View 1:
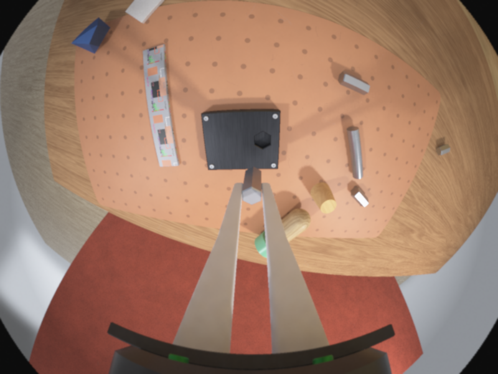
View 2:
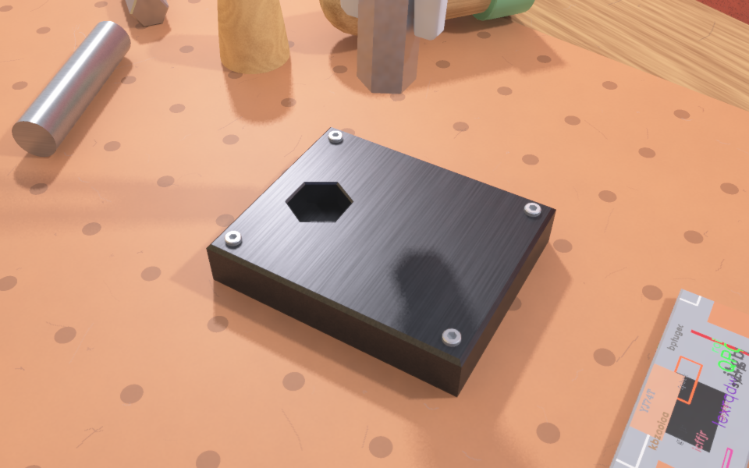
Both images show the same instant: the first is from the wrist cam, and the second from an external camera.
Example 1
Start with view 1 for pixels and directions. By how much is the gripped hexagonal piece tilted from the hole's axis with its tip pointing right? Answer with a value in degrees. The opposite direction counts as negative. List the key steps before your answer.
Tip at (253,174)
30 mm back along its center line: (251,193)
If it were straight, that would be at (253,193)
The difference has a component of 1.7 px left
At about 1.34 px/mm, that's 1.7 / 1.34 = 1.3 mm
Its tail end leans asin(1.3 / 30) = 2° that way, so its tip points right
Answer: 2

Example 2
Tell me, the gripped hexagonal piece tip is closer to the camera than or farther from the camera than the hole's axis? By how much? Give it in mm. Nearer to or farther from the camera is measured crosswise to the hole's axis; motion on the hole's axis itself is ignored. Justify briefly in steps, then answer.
View 1: tip at (253,174), hole at (262,140)
View 2: tip at (386,79), hole at (319,201)
Let g be the gap along the axis, d the offset away from view 1's camera, and s the offset to the right in view 1
s ≈ -11.7 mm
In view 1 it looks 27.9 mm out along the axis: 0.3 g + 0.95 d + 0.1 s = 27.9
In view 2 it looks 31.9 mm out along the axis: 0.74 g + 0.58 d + 0.35 s = 31.9
Solving: g = 32.8 mm, d = 20.3 mm
Answer: Farther, 20.3 mm

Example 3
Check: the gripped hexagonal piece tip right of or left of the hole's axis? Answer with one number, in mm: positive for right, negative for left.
-11.7

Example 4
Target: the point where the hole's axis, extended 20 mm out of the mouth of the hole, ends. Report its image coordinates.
(264,146)

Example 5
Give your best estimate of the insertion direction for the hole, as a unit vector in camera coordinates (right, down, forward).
[0.02, -0.53, 0.85]

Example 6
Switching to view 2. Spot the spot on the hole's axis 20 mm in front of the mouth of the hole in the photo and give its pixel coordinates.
(315,147)

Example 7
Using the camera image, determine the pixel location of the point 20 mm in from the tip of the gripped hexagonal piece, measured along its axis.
(390,14)

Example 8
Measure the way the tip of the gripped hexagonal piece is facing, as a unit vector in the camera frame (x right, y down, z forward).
[-0.04, 0.69, 0.72]

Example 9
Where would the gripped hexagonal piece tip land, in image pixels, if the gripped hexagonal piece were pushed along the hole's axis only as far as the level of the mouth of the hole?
(385,171)

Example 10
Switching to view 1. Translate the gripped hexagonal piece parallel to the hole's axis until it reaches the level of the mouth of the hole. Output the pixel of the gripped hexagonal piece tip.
(253,159)
